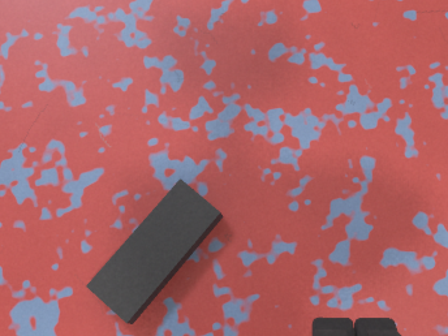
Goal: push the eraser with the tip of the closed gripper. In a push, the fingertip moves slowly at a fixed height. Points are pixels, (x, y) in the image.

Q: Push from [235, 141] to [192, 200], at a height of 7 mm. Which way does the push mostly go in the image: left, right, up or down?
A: down

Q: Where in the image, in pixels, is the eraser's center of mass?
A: [156, 250]

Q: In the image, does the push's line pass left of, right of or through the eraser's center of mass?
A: Through it

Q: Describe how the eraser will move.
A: It slides along with almost no turn.
